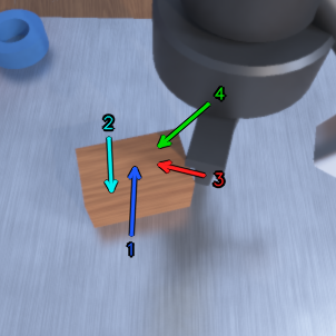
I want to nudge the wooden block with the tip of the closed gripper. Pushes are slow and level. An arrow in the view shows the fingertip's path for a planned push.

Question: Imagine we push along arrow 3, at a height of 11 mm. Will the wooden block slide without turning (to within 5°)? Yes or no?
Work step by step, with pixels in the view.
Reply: The push goes from (203, 175) to (160, 164).
In the view, it goes mostly left.
The center of mass is at (135, 178). Projected to the push's height, it's at (135, 184).
The push's line passes above the center of mass.
Pushing left, above the center of mass, turns it counterclockwise.
Answer: No
